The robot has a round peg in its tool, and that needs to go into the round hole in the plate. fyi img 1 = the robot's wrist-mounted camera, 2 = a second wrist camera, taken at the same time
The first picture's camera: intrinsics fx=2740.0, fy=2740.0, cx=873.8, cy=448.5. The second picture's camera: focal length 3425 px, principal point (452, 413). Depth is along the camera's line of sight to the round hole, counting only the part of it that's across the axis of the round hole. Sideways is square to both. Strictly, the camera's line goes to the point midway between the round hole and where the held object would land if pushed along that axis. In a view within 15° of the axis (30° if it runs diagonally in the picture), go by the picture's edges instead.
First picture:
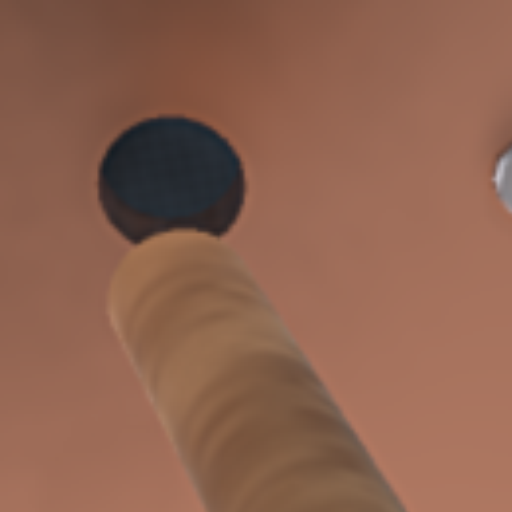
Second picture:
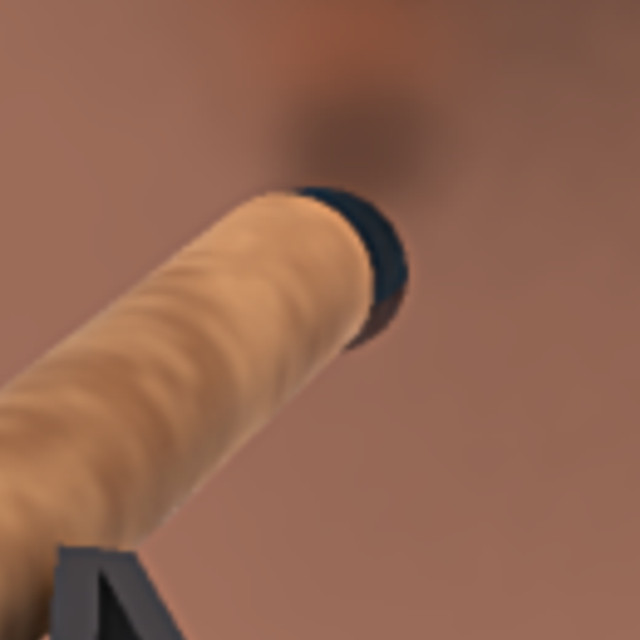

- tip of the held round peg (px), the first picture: (181, 298)
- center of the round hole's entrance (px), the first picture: (172, 185)
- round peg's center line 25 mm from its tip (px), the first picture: (275, 462)
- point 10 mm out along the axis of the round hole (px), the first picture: (175, 236)
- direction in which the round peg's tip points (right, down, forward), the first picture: [-0.40, -0.38, 0.83]
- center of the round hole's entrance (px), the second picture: (322, 270)
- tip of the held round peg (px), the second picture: (288, 279)
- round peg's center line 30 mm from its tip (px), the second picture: (63, 473)
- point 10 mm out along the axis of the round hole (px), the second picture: (295, 328)
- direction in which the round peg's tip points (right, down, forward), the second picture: [0.25, -0.29, 0.92]
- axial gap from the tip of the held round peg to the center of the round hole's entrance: 12.1 mm
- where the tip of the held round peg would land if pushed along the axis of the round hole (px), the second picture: (321, 211)
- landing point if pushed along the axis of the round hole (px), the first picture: (176, 234)
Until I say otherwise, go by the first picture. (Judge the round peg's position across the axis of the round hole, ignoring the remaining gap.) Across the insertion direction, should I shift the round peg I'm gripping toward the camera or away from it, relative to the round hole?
I should shift it toward the camera.
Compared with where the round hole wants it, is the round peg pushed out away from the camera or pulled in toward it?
Pushed out
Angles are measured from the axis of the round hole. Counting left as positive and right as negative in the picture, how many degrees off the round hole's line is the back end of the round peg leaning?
-9°
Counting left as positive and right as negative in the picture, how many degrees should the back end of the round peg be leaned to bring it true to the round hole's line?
9°
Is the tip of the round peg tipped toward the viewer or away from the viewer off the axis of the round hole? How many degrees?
toward, 1°
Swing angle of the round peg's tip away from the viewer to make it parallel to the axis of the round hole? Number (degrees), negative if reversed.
1
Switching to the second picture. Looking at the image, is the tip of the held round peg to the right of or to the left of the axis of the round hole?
left
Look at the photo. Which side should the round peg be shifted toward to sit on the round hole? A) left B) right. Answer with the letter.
B
